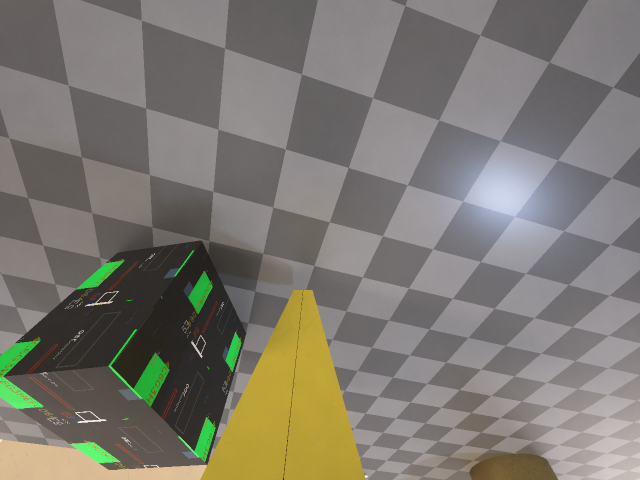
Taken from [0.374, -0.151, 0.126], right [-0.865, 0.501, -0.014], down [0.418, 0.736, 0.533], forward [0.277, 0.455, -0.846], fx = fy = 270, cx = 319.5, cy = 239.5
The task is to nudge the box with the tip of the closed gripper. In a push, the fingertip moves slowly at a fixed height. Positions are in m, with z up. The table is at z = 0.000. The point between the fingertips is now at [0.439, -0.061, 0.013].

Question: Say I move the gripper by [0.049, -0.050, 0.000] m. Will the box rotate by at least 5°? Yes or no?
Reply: Yes

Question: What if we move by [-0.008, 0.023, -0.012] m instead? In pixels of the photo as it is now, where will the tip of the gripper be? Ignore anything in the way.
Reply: [334, 302]

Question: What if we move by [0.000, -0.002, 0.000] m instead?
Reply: [302, 295]
